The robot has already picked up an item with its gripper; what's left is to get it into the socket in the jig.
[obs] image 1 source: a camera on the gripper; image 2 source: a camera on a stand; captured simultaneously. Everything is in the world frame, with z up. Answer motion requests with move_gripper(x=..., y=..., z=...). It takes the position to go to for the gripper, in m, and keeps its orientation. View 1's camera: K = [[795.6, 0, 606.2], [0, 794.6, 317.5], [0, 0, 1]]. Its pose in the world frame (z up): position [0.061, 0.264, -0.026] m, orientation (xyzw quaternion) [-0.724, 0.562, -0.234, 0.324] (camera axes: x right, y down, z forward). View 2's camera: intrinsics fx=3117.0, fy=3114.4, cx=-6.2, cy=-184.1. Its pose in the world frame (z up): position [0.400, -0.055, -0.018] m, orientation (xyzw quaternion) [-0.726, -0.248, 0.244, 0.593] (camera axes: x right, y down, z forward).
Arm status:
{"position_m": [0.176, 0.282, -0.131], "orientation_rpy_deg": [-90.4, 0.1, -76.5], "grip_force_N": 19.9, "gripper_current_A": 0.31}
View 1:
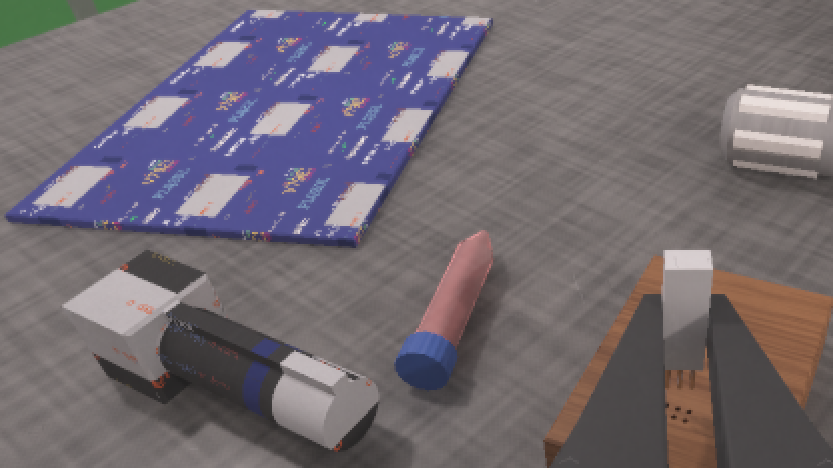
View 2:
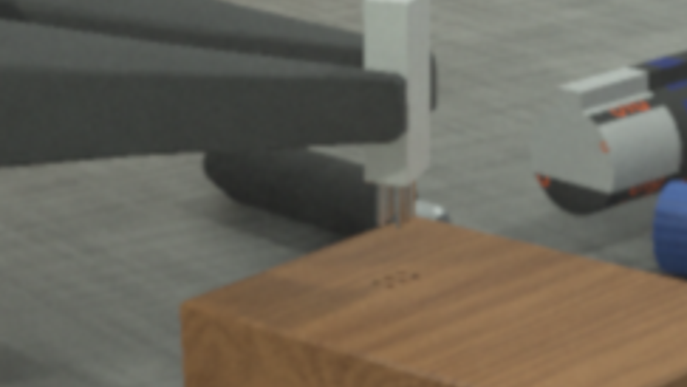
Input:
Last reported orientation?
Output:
[-90.4, 0.1, -76.5]
